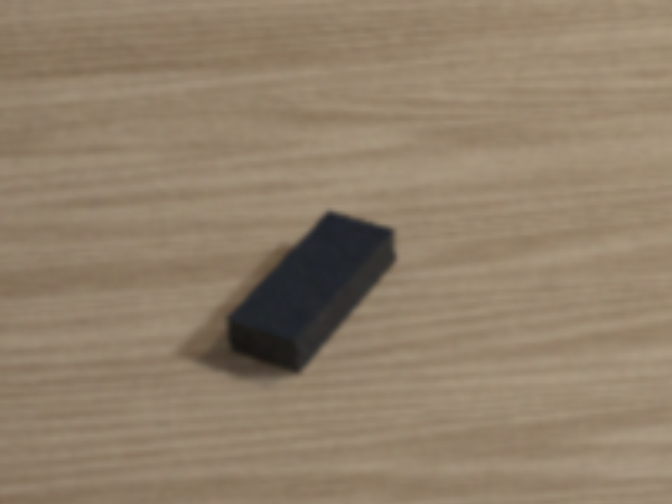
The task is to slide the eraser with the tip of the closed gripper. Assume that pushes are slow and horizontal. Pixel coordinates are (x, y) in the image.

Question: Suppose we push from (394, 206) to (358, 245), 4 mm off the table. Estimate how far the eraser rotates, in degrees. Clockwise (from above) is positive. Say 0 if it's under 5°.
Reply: 0
